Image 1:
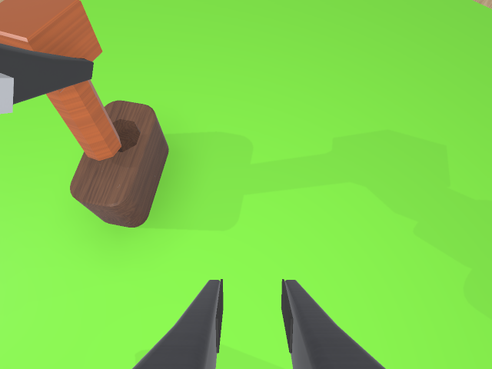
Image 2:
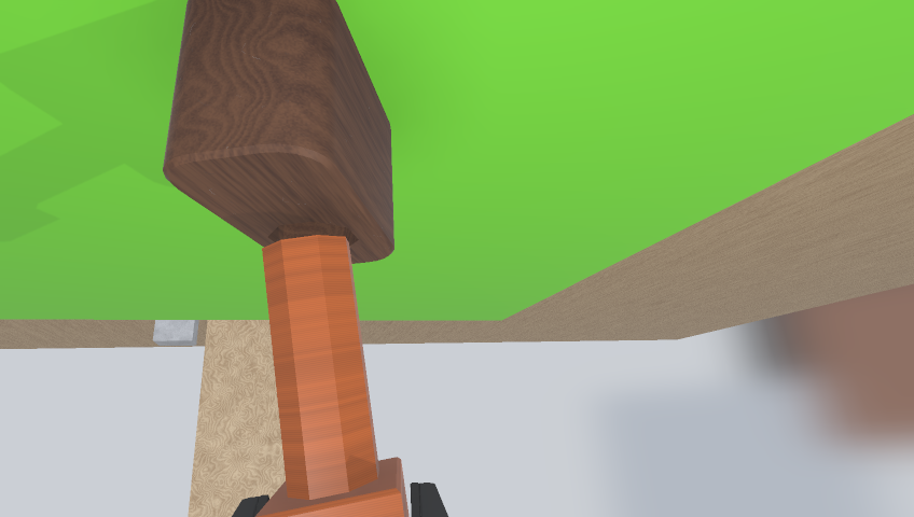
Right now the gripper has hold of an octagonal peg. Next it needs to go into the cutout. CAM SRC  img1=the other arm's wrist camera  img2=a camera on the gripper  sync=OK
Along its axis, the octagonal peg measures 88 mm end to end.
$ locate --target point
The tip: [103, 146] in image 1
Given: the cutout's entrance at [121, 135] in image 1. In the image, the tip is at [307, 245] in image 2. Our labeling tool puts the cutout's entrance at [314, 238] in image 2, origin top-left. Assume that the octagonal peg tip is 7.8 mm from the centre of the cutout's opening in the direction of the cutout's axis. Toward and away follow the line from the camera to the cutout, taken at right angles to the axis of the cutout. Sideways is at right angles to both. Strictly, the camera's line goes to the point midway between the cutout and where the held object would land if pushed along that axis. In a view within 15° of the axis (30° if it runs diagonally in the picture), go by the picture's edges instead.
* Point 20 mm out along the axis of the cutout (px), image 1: [110, 118]
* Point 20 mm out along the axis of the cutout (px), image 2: [312, 303]
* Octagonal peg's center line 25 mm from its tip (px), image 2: [318, 338]
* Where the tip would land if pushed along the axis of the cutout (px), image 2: [308, 219]
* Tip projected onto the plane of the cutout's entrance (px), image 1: [108, 152]
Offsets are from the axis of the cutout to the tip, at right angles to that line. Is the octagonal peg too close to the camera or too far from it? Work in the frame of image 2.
Too close
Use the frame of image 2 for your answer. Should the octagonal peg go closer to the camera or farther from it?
Farther
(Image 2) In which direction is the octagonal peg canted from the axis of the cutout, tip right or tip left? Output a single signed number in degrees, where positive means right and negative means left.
-8.1
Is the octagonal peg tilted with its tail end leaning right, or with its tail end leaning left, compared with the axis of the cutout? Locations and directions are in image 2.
Right
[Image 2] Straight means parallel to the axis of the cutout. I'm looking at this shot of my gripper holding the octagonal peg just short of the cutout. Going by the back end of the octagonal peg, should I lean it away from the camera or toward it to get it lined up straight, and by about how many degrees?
Toward the camera, 7.6°
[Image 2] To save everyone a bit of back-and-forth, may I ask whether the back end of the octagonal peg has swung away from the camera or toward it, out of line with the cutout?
Away
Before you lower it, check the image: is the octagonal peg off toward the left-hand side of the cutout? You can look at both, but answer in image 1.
Yes
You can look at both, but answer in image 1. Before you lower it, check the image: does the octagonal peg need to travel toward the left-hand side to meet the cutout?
No
